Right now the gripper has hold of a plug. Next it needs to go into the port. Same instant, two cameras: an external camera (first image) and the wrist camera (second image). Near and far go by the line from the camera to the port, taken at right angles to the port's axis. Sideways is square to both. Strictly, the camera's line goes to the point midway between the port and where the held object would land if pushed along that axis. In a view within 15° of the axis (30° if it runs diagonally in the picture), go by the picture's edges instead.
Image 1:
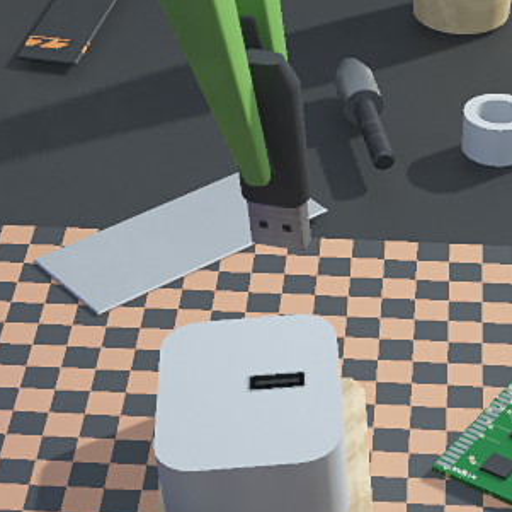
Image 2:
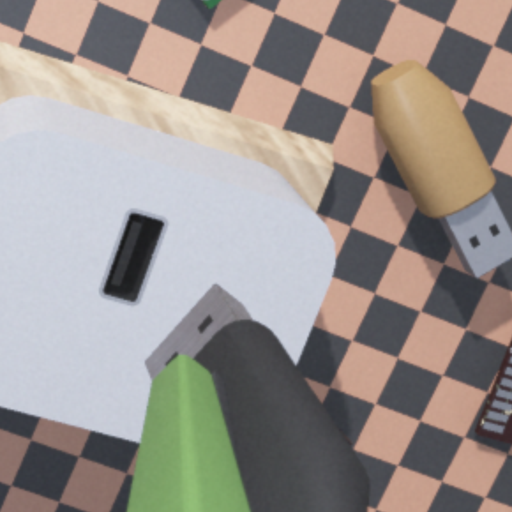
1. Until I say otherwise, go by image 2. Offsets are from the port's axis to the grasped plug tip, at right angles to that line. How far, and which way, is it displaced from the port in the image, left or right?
3 mm right

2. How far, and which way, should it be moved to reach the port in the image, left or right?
3 mm left

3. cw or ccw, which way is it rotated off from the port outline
cw

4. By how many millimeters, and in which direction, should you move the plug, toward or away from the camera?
3 mm away from the camera

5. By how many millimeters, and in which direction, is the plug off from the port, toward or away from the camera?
3 mm toward the camera

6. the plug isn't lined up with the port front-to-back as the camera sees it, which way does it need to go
back, away from the camera
